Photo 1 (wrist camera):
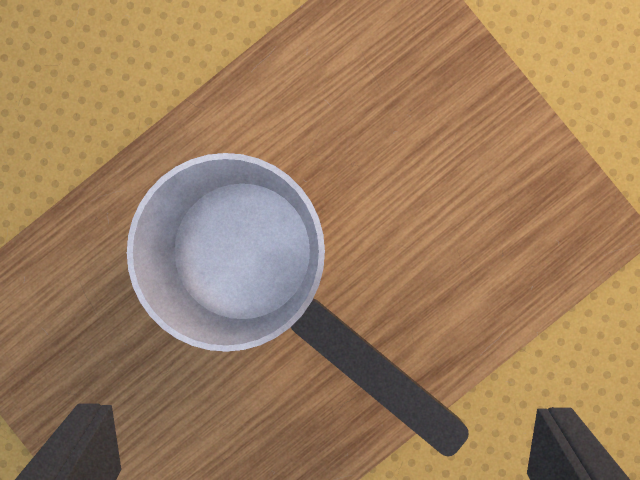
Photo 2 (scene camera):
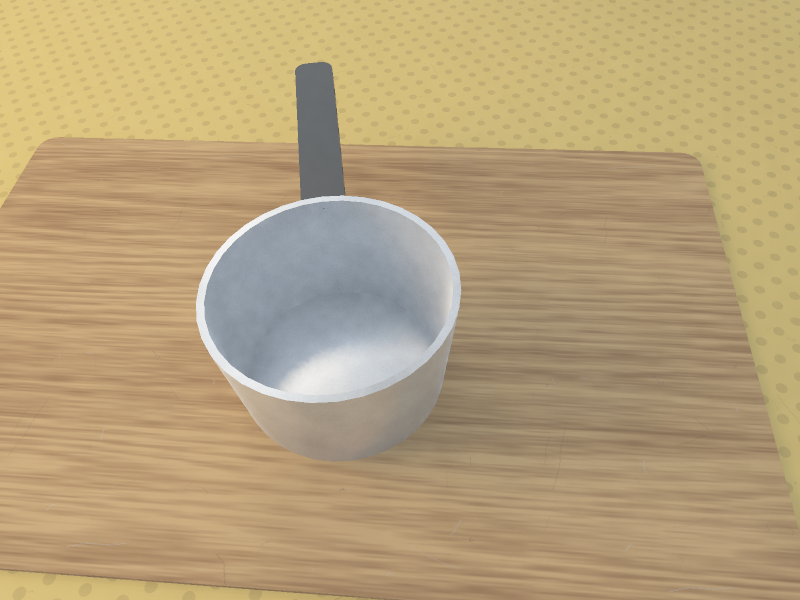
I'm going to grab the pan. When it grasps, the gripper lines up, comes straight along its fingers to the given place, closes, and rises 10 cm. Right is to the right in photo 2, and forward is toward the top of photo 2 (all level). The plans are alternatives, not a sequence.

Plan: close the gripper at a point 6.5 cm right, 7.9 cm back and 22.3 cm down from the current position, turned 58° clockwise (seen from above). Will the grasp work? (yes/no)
no

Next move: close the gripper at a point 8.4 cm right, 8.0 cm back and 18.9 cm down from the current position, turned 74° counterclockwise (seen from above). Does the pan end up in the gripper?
No.
